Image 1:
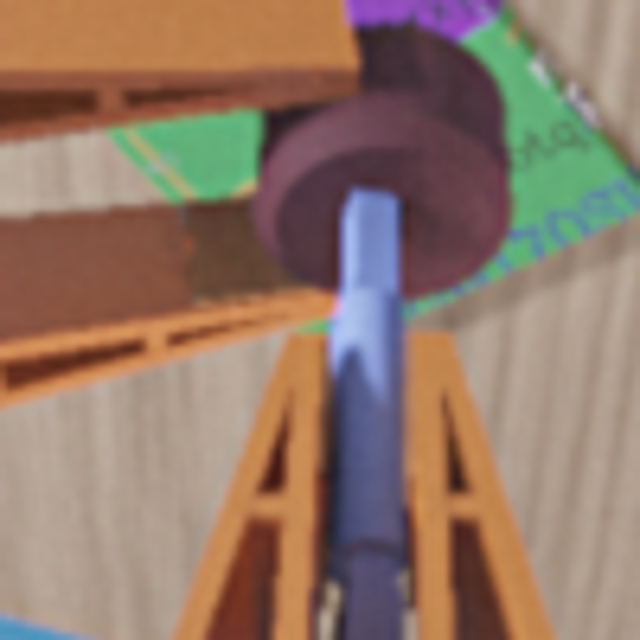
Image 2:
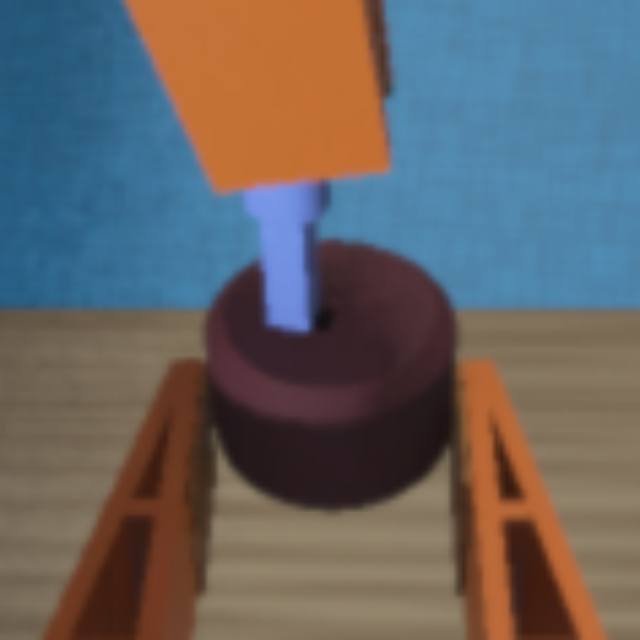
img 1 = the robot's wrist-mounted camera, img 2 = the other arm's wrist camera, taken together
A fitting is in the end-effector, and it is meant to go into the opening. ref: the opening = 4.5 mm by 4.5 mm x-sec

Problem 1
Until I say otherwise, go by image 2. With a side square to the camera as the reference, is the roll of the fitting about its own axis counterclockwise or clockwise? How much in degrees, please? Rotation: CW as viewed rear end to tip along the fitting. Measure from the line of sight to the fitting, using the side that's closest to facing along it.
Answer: Can't tell exactly from this view: probably between 36° clockwise and 9° counterclockwise. A closer look or another angle would help.
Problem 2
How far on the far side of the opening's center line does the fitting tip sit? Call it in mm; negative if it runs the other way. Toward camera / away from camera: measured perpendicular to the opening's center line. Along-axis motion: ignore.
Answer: -0.8
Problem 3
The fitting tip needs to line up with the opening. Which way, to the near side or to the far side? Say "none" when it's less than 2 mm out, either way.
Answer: none
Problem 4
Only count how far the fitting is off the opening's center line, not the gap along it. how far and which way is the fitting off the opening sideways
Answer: 1.8 mm left
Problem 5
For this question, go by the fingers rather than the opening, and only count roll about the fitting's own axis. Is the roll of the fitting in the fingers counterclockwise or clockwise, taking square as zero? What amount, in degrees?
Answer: Hard to tell from this view: probably between 40° clockwise and 4° clockwise. A closer look or another angle would help.
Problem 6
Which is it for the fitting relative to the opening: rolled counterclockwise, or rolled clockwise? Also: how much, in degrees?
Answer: Unclear from this view: probably between 25° clockwise and 11° counterclockwise. A closer look or another angle would help.
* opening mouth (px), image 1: (380, 216)
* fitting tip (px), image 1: (371, 208)
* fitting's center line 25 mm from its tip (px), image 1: (369, 399)
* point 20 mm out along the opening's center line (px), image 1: (379, 366)
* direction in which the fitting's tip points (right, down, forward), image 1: [0.00, -0.76, 0.65]
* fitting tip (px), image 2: (294, 314)
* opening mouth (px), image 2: (312, 313)
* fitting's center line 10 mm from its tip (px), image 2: (289, 240)
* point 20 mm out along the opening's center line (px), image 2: (303, 157)
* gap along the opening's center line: 0.6 mm
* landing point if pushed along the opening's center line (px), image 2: (295, 319)
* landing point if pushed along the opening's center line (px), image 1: (371, 203)
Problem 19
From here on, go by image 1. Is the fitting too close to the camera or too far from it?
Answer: Too close
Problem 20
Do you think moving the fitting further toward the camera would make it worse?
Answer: Yes
